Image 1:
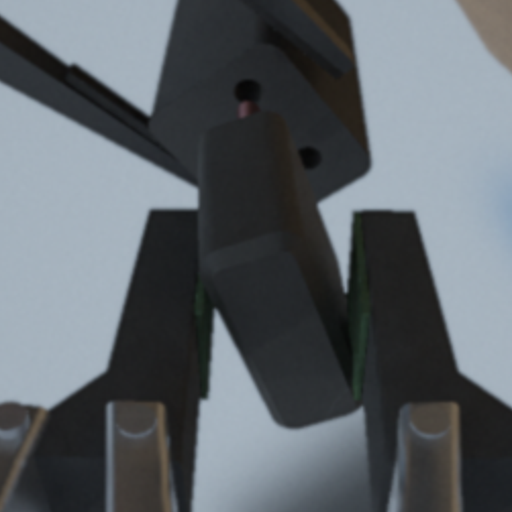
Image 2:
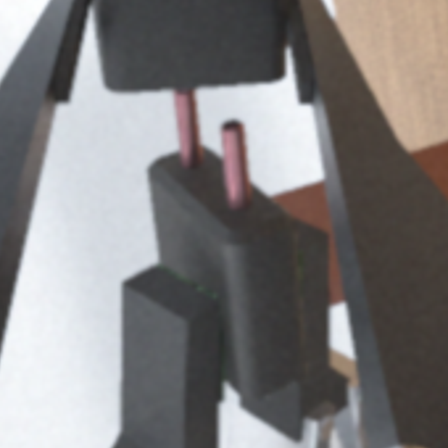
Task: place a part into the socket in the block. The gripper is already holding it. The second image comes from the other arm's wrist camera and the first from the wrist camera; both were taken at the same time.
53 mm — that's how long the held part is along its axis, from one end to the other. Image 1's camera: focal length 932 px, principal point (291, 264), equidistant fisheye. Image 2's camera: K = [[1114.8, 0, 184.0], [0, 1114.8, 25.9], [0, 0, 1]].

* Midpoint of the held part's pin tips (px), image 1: (265, 153)
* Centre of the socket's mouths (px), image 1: (278, 125)
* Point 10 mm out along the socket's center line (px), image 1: (278, 154)
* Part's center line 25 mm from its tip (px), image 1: (275, 232)
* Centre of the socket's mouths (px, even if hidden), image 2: (215, 50)
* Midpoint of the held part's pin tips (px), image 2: (206, 104)
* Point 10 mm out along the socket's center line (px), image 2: (215, 101)
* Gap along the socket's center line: 9.8 mm
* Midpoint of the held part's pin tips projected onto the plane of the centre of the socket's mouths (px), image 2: (206, 53)
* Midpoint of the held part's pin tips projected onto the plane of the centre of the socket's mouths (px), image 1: (266, 125)

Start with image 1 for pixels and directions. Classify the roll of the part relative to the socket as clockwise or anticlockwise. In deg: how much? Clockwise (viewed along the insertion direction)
19° clockwise

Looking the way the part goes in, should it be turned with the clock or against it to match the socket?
Against it

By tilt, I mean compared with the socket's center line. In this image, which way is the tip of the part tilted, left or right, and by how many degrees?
Left, 4 degrees

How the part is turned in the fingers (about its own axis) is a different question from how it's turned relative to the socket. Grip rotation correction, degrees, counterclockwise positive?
-19°

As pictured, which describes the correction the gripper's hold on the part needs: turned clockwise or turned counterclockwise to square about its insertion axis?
It needs to be turned clockwise.

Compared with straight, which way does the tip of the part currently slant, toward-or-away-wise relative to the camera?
Away from the camera

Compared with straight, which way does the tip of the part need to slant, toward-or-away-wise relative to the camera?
Toward the camera

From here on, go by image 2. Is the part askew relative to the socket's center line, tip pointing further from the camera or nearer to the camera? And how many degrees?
1° nearer
